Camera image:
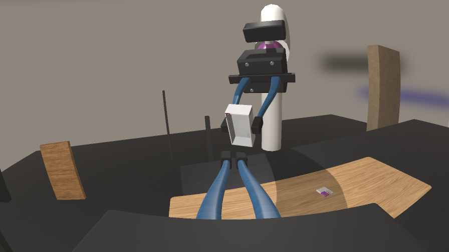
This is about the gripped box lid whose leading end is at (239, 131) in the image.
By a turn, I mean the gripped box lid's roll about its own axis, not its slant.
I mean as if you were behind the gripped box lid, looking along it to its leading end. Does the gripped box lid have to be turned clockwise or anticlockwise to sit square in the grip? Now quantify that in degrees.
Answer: Clockwise, 4 degrees
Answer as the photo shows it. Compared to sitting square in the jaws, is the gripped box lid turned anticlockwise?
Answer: No
